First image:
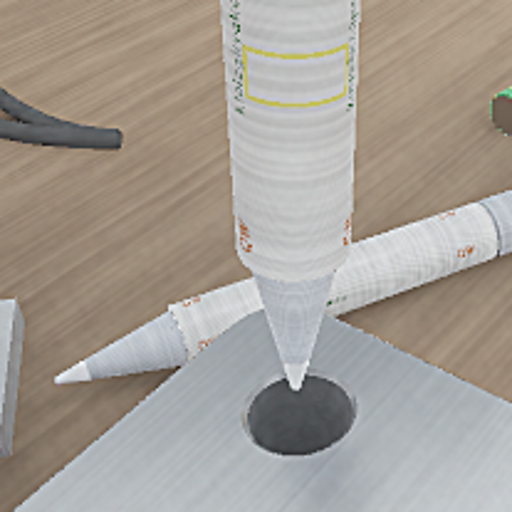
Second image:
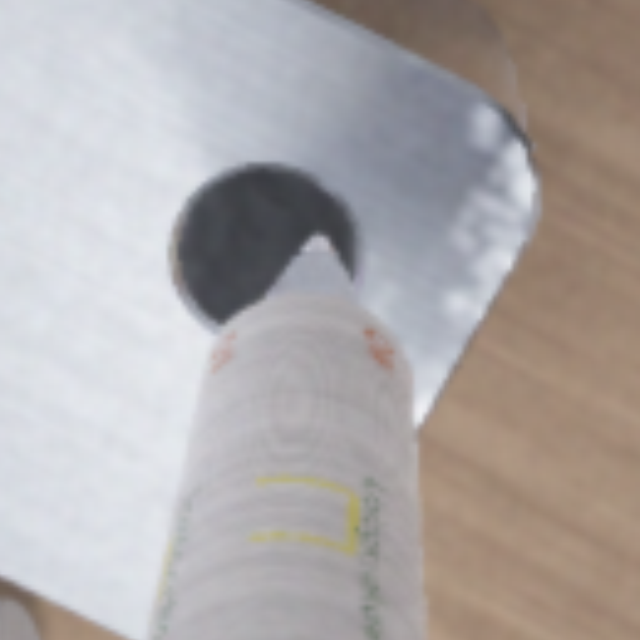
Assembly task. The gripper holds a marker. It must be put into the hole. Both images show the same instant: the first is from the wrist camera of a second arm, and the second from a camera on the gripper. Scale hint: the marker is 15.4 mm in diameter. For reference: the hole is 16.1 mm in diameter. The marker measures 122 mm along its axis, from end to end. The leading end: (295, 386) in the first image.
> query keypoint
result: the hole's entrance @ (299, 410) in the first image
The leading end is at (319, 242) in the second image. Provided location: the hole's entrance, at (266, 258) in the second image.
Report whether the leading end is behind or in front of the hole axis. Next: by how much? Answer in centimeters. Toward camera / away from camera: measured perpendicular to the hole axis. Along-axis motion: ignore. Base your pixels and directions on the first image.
0.5 cm behind
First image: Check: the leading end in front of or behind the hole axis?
behind
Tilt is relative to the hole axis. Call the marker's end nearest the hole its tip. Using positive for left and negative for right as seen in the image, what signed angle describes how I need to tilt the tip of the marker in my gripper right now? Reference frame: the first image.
-5°
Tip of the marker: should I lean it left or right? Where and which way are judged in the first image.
Right.
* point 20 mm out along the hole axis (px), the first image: (286, 315)
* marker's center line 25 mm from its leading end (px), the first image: (294, 262)
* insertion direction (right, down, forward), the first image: [0.00, 0.74, 0.67]
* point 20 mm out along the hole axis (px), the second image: (244, 339)
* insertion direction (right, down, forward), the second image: [0.09, -0.27, 0.96]
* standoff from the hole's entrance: 0.0 cm
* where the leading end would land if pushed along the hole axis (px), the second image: (319, 242)
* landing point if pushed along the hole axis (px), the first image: (295, 386)
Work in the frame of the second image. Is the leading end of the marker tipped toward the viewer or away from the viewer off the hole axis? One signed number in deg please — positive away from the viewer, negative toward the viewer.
-4
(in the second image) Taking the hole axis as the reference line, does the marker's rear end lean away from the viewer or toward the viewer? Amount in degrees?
4° away
